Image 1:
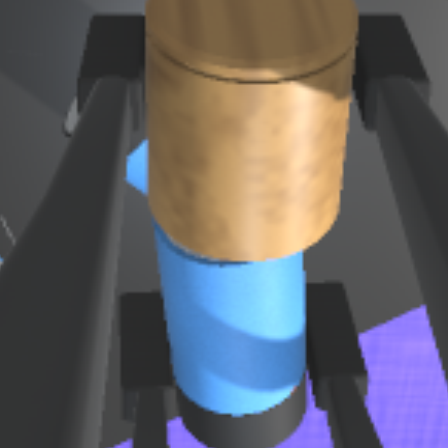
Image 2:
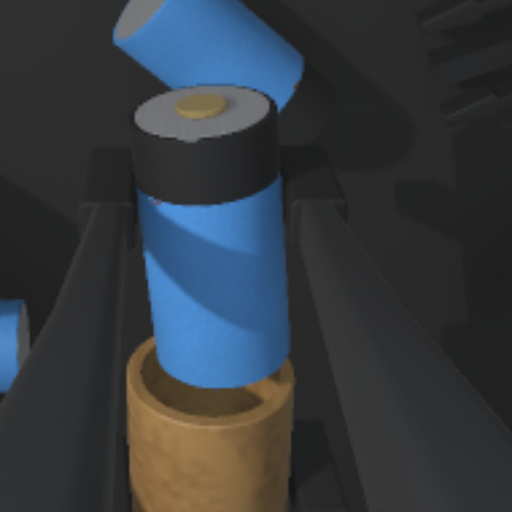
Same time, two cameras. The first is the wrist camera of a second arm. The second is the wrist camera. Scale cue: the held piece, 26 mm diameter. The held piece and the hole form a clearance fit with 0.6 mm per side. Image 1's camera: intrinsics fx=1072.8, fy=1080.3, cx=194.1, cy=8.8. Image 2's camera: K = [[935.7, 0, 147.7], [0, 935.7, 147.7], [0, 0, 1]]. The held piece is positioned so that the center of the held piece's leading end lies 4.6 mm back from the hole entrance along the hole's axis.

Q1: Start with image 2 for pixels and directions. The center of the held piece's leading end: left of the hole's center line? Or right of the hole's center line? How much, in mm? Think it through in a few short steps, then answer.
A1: Tip at (223, 347), hole at (210, 370)
Gap along the axis ≈ 4.6 mm
Pushed straight in, it lands at (222, 366)
Its miss has a component of 12.7 px right
Scale that way ≈ 5.11 px/mm
Offset = 12.7 / 5.11 = 2.5 mm
Answer: right, 2.5 mm
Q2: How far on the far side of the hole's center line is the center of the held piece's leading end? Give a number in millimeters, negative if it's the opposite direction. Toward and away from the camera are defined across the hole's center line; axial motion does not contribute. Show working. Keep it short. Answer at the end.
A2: Image 2: tip at (223, 347), hole at (210, 370)
Image 1: tip at (226, 210), hole at (243, 194)
Let g be the gap along the axis, d the offset away from image 2's camera, and s the offset to the right in image 2
s ≈ 2.5 mm
In image 2 it looks 4.5 mm out along the axis: 0.79 g + 0.61 d - 0.01 s = 4.5
In image 1 it looks 2.9 mm out along the axis: 0.75 g - 0.64 d + 0.14 s = 2.9
Solving: g = 4.6 mm, d = 1.4 mm
Answer: 1.4
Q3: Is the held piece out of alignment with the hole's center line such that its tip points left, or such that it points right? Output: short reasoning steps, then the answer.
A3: Tip at (223, 347)
50 mm back along its center line: (201, 109)
If it were straight, that would be at (227, 108)
The difference has a component of 26.2 px left
At about 5.79 px/mm, that's 26.2 / 5.79 = 4.5 mm
Its back end leans asin(4.5 / 50) = 5° that way, so its tip points right
Answer: right
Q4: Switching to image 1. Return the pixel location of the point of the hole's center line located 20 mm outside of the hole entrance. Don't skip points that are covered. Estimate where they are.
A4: (239, 279)
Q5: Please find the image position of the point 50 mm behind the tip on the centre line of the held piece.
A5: (242, 398)
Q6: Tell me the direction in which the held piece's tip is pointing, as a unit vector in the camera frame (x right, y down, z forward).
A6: [-0.08, -0.84, -0.53]
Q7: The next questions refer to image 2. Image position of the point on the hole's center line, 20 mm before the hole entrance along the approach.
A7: (211, 283)
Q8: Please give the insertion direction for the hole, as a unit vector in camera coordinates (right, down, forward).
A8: [0.02, 0.91, 0.41]
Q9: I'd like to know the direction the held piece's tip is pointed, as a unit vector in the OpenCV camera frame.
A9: [0.11, 0.91, 0.40]
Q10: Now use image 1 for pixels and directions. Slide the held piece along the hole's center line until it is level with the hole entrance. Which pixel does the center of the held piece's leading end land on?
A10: (227, 189)
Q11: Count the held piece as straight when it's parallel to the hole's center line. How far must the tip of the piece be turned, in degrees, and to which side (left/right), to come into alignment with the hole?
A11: 5 degrees, right
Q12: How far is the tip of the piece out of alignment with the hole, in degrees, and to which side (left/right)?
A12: 5 degrees, left
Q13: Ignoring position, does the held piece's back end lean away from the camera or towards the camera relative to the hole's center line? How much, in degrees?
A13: away, 1°
